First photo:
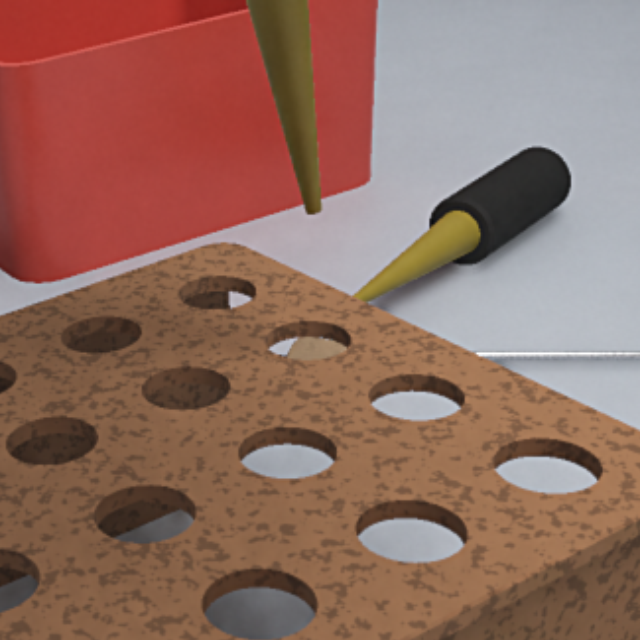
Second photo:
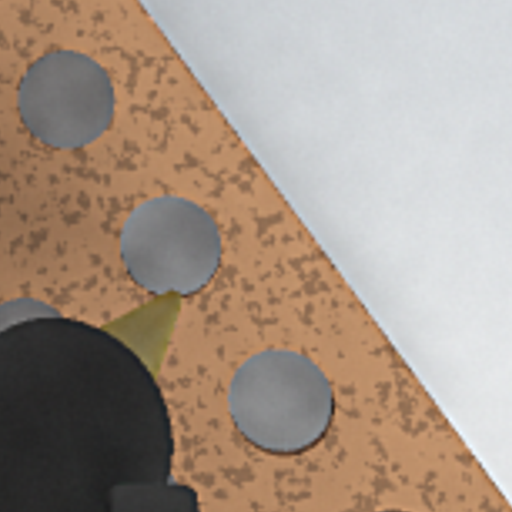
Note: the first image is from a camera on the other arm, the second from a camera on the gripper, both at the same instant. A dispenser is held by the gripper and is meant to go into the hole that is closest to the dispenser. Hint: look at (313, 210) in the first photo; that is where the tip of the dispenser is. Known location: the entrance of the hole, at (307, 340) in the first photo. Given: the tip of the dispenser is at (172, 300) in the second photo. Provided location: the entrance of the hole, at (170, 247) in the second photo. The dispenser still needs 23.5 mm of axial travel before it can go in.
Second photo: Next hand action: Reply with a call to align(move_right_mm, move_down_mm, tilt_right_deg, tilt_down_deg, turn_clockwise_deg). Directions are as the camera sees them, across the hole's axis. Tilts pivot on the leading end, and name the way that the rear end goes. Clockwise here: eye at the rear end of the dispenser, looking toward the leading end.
align(-0.3, -3.5, 10, -3, 0)

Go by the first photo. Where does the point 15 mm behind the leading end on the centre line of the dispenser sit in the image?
(297, 117)

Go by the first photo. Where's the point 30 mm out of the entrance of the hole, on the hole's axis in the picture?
(310, 161)

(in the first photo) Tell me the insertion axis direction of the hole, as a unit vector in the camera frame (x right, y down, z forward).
[0.10, 0.84, 0.54]

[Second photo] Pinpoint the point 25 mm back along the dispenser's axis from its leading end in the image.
(130, 349)

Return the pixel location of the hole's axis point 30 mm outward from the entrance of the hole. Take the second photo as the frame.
(169, 277)

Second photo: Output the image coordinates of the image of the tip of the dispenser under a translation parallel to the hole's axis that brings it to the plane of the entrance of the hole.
(173, 273)

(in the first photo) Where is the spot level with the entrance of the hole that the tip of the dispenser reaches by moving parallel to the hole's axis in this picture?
(311, 349)

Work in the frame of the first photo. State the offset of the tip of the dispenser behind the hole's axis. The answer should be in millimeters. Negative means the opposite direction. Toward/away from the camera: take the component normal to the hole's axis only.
-3.5

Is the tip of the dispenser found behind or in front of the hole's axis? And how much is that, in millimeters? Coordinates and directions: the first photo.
In front, 3.5 mm

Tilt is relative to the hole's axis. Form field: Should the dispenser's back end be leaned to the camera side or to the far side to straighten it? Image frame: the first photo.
The back end should be leaned 4.3° to the far side.

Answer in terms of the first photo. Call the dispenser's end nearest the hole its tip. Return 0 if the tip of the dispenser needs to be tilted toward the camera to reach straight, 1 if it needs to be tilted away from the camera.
0
